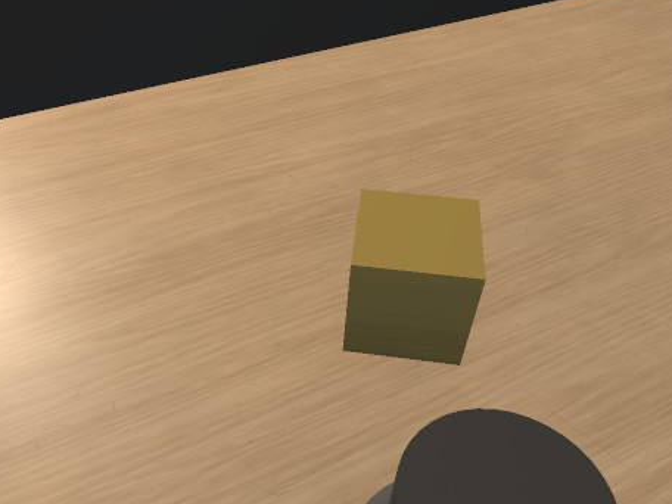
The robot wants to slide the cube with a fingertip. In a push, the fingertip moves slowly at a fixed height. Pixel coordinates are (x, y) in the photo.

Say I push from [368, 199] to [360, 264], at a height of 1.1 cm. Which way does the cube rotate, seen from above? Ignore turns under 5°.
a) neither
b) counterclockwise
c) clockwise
b
